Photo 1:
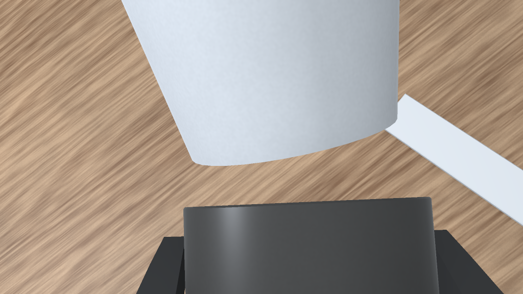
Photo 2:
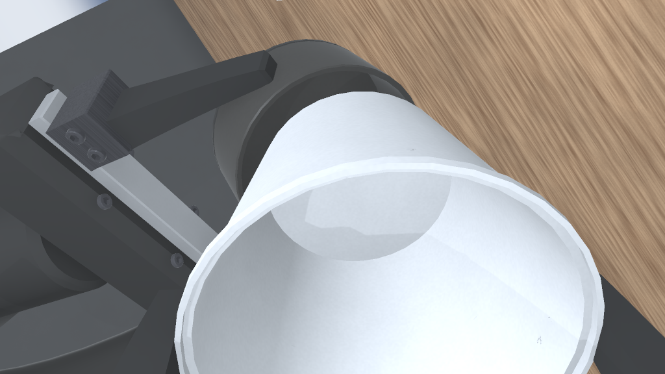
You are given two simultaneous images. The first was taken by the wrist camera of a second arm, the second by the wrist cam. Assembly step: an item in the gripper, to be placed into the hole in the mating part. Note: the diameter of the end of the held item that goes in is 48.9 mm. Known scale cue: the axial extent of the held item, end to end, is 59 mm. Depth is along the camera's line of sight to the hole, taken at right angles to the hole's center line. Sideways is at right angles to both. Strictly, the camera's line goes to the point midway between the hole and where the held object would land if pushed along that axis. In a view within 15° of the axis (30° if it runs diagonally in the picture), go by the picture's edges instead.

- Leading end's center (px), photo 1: [292, 135]
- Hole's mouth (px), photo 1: [304, 202]
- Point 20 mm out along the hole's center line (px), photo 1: [300, 117]
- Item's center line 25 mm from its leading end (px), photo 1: [270, 30]
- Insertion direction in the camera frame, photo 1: [0.04, 0.99, -0.12]
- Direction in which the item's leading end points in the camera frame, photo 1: [0.21, 0.96, 0.18]
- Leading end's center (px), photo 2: [358, 183]
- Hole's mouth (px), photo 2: [335, 164]
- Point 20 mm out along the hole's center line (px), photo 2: [366, 197]
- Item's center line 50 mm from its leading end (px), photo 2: [384, 316]
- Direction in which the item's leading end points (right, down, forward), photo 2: [-0.06, -0.49, 0.87]
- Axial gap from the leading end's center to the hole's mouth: 16.0 mm
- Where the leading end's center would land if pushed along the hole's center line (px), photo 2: [334, 157]
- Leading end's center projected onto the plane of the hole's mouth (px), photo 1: [295, 202]
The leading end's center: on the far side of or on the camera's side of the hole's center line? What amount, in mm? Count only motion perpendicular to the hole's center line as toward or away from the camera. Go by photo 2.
Camera's side, 1.9 mm
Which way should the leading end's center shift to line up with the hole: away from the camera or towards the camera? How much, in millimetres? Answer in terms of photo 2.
Away, 1.9 mm
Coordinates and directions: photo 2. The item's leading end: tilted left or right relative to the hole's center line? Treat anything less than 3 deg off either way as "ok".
Right
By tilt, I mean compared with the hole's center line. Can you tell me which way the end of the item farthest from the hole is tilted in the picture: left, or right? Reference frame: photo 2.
Left
